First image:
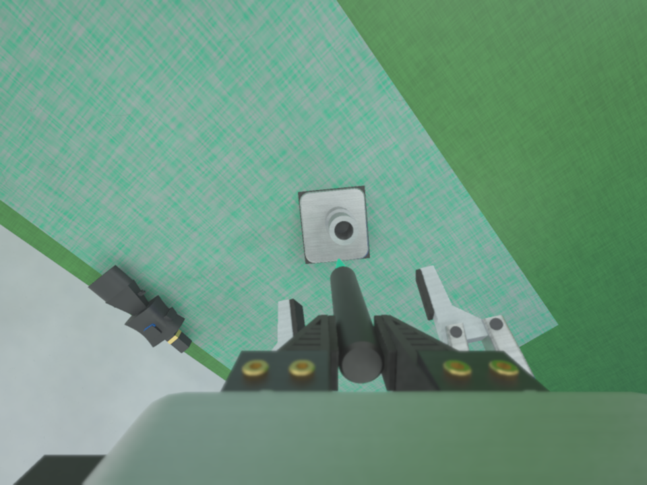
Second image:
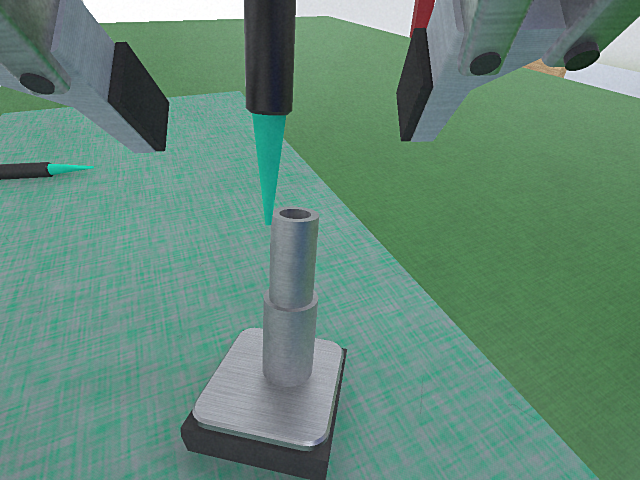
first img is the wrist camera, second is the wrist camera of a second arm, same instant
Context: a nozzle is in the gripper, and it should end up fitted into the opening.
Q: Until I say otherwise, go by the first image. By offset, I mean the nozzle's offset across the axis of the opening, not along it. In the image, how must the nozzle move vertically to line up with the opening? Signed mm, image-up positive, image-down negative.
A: +17 mm
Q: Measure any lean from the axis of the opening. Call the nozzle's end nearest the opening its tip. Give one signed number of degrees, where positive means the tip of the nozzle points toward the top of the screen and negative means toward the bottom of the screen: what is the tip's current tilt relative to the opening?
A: 3
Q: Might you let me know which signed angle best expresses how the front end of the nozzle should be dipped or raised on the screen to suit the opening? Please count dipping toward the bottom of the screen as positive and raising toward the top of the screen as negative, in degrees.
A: +3°
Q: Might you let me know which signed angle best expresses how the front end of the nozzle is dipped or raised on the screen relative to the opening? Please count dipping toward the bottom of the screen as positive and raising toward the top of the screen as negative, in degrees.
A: -3°
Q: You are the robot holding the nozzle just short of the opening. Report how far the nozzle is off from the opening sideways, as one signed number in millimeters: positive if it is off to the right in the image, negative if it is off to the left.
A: -3 mm
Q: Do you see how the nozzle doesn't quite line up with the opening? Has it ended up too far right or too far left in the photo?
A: It's ended up too far left.
